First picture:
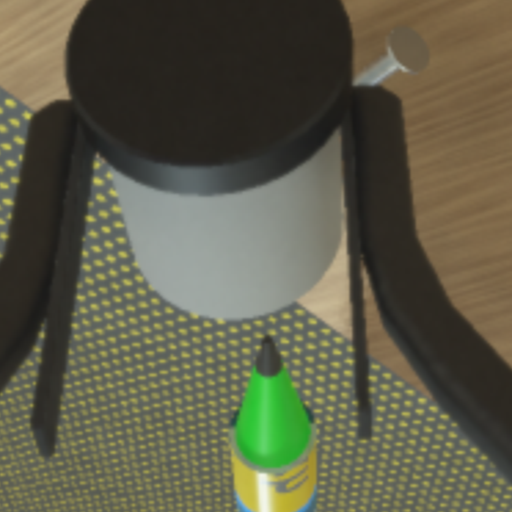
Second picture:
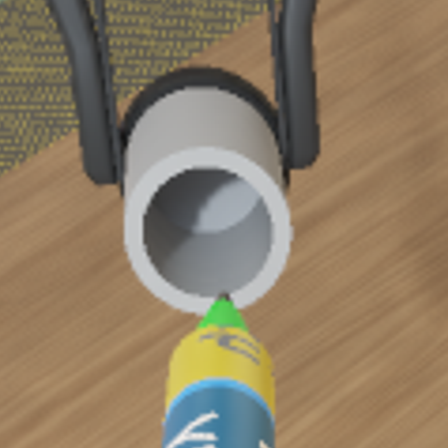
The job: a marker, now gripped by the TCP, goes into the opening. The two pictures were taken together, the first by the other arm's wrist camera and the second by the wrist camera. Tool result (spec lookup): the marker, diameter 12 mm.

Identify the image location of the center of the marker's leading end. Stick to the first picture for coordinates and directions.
(267, 339)
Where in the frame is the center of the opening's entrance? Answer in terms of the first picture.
(237, 222)
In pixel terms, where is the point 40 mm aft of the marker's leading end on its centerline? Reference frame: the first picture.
(275, 475)
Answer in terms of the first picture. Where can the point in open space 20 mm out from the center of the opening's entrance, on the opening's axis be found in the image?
(251, 310)
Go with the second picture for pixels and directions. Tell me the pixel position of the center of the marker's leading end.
(223, 295)
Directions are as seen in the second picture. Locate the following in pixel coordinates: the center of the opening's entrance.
(207, 233)
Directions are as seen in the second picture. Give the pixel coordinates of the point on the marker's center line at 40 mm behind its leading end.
(219, 430)
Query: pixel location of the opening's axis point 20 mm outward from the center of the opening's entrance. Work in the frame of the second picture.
(211, 292)
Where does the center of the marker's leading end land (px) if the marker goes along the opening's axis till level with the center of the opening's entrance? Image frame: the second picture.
(218, 221)
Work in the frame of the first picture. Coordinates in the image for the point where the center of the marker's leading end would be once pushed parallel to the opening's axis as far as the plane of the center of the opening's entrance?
(252, 233)
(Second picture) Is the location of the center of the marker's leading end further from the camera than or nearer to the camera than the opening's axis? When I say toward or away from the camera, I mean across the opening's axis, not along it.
nearer
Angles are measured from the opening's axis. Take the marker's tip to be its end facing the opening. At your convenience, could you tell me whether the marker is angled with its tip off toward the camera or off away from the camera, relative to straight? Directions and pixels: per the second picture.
Away
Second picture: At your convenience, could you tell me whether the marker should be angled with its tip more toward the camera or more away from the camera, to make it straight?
Toward
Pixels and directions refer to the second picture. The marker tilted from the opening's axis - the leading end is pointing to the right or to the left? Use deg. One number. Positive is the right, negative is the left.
2
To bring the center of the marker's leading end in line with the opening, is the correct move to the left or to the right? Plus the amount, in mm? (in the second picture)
left, 1.5 mm
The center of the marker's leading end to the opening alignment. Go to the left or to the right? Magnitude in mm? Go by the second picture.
left, 1.5 mm
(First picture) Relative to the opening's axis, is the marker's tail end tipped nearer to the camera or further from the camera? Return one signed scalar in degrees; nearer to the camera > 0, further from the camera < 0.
2
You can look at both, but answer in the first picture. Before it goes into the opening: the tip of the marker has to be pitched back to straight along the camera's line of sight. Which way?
Toward the lens
